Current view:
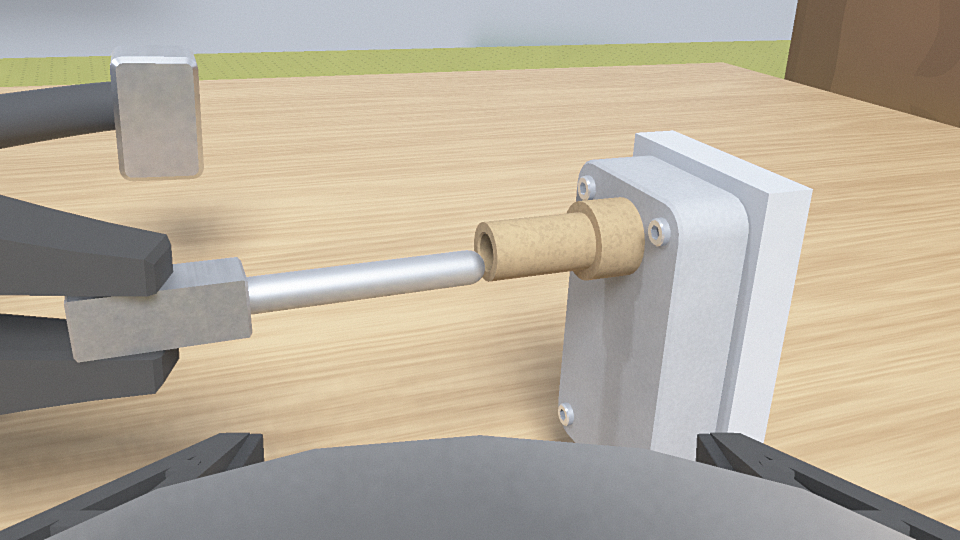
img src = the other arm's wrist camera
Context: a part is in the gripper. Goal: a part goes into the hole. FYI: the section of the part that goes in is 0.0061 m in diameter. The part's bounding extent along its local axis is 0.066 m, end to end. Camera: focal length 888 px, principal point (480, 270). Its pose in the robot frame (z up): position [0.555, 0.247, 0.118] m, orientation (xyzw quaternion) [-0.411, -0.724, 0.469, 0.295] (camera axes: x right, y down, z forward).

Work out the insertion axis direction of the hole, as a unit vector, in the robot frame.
[-0.79, 0.62, 0.00]
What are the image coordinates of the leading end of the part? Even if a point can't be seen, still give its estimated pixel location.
(483, 265)
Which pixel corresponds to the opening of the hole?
(485, 251)
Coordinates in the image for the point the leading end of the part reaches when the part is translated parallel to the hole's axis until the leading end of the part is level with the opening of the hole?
(484, 265)
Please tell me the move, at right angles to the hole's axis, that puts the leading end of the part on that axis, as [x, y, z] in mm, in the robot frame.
[0.0, 0.0, 2.5]
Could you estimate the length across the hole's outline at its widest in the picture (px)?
37
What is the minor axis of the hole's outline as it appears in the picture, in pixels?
14
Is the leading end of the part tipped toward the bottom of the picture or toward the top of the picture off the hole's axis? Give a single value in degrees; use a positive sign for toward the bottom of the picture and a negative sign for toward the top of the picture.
-1
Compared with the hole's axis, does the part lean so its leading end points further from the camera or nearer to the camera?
Nearer
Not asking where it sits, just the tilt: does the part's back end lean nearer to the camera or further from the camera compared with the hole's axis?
Further
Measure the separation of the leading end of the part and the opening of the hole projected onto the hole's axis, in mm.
0
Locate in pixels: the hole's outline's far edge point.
(478, 252)
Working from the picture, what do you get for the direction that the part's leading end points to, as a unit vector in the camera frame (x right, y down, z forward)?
[0.94, -0.12, 0.33]
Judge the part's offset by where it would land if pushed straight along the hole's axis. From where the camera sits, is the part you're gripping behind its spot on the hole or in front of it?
Behind
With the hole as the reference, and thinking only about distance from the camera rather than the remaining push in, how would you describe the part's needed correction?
Closer to the camera
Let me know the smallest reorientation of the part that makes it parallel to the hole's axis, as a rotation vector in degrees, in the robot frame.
[-1, -1, 2]
